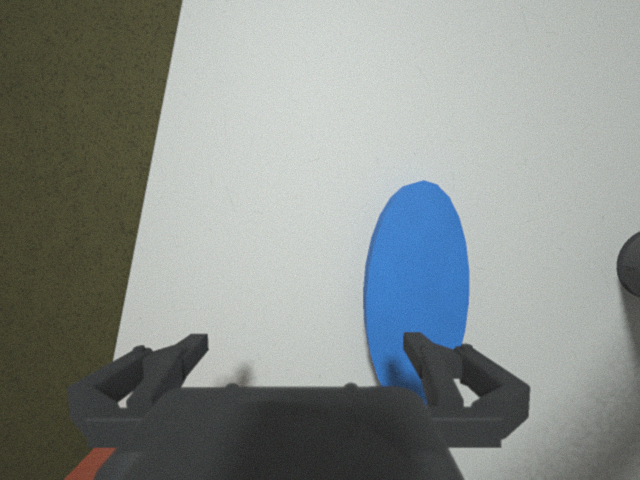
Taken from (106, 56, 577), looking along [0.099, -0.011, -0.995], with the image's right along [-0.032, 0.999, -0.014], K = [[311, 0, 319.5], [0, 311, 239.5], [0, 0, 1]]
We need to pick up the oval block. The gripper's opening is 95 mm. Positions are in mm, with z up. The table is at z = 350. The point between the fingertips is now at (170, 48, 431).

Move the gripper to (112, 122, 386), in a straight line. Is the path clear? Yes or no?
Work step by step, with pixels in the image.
Path of the gripper's tip: (305, 341) to (432, 222)
Height above the table: 81 mm to 36 mm
Nothing is in the way.
Answer: Yes

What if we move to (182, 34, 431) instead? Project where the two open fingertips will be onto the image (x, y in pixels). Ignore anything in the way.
(180, 362) and (373, 361)

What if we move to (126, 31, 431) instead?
(171, 250) and (371, 248)
